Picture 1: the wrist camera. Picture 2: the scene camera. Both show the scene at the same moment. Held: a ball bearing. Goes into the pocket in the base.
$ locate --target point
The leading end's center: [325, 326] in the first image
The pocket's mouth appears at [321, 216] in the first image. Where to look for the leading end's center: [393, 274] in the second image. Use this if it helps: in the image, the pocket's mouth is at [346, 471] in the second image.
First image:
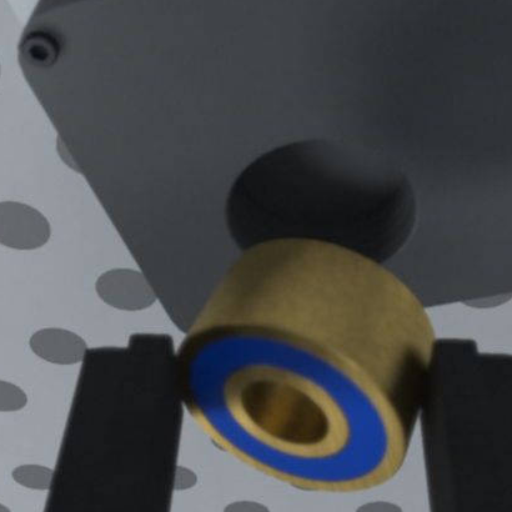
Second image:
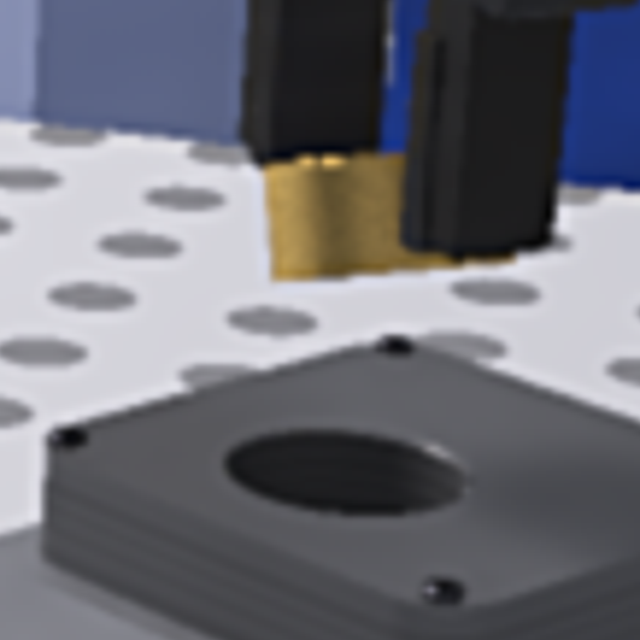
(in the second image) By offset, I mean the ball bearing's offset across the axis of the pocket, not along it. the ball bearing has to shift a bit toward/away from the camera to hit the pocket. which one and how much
toward, 2.5 mm
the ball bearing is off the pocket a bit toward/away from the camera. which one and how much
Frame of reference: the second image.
away, 2.5 mm
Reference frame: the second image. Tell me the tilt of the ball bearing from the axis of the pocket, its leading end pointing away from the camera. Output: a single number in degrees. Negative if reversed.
-18
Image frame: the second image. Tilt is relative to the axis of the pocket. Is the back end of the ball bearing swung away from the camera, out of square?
Yes
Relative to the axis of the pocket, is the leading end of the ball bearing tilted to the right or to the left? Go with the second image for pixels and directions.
right
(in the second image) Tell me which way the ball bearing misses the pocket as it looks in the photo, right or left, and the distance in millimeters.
Right, 4.4 millimeters
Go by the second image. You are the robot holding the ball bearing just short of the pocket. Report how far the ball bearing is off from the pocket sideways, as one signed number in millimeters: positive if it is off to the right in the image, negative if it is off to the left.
+4.4 mm
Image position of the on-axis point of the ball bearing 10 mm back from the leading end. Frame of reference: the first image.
[302, 375]
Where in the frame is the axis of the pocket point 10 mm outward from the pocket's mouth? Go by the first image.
[322, 254]
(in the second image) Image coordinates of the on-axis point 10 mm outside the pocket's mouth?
[351, 408]
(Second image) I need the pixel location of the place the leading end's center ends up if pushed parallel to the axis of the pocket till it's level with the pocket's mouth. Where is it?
[377, 467]
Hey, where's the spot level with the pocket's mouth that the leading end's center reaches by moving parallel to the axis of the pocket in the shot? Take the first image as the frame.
[323, 195]
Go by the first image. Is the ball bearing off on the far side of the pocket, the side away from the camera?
No
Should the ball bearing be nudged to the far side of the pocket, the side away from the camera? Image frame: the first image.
Yes
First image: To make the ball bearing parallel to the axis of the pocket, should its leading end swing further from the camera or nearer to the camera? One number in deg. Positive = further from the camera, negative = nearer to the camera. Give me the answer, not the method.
-3
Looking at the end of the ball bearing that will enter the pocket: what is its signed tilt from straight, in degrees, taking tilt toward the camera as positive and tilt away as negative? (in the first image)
-3°
